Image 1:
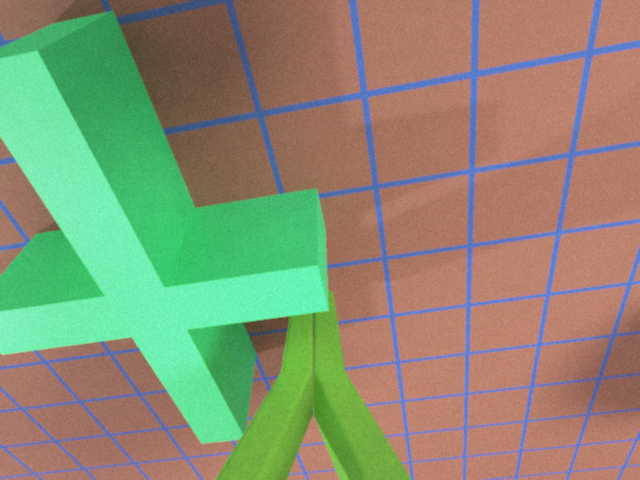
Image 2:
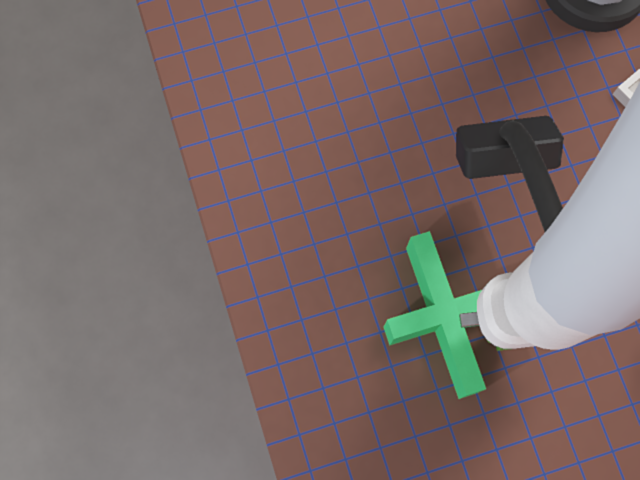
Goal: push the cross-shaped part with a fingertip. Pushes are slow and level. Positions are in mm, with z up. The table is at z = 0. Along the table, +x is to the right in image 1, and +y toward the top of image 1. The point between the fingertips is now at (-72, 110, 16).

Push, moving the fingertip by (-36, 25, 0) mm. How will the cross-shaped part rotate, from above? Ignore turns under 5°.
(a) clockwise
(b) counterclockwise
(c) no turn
b

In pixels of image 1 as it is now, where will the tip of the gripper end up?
(178, 252)

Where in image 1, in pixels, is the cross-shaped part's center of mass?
(165, 267)

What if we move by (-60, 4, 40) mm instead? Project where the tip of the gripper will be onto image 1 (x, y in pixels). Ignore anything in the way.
(44, 436)

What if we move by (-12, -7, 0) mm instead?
(274, 331)
